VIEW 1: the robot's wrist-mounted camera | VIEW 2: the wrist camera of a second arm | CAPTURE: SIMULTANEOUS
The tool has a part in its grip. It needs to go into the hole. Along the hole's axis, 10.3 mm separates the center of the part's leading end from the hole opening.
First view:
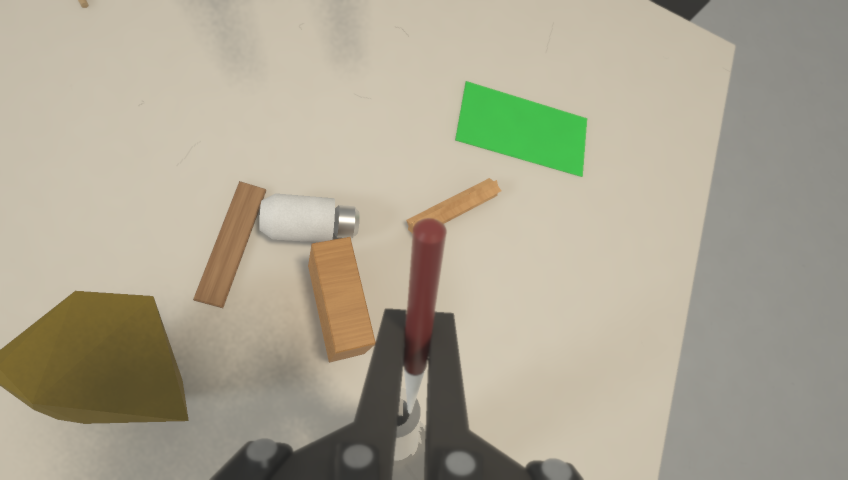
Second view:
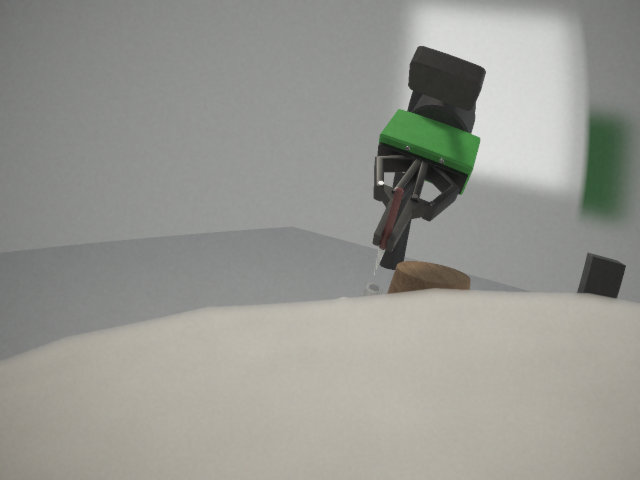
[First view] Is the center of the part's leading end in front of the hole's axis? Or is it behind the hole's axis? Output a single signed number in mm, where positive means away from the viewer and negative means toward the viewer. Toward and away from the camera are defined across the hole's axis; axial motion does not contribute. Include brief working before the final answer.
The first view: tip at (409, 411), hole at (395, 411)
The second view: tip at (373, 274), hole at (374, 287)
Let g be the gap along the axis, d the offset away from the first view's camera, and s the offset to the right in the first view
s ≈ 4.3 mm
In the first view it looks -0.1 mm out along the axis: 0.29 g + 0.96 d - 0.04 s = -0.1
In the second view it looks 10.3 mm out along the axis: 0.82 g - 0.58 d + 0.03 s = 10.3
Solving: g = 10.3 mm, d = -3.0 mm
=> -3.0

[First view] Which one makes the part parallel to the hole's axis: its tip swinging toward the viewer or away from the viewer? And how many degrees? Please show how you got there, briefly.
If it were straight, the part would be seen about 17° from end-on
It's seen about 23° from end-on
Its rear end leans 23 - 17 = 6° away from the viewer, so its tip points toward the viewer
=> away, 6°

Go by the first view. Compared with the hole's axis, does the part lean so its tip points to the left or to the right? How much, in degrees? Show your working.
Tip at (409, 411)
50 mm back along its center line: (420, 318)
If it were straight, that would be at (413, 339)
The difference has a component of 6.3 px to the right
At about 4.66 px/mm, that's 6.3 / 4.66 = 1.4 mm
Its rear end leans asin(1.4 / 50) = 2° that way, so its tip points to the left
=> left, 2°

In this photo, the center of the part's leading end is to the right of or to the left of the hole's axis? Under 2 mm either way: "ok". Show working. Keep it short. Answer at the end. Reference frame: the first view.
Tip at (409, 411), hole at (395, 411)
Gap along the axis ≈ 10.3 mm
Pushed straight in, it lands at (409, 422)
Its miss has a component of 14.2 px to the right
Scale that way ≈ 3.29 px/mm
Offset = 14.2 / 3.29 = 4.3 mm
=> right
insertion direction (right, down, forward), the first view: [-0.04, 0.56, 0.83]
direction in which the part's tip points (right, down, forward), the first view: [-0.06, 0.64, 0.76]
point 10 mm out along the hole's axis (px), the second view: (377, 278)
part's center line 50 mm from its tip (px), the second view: (389, 224)
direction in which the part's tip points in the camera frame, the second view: [-0.15, 0.81, 0.57]
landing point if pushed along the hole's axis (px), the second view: (370, 283)
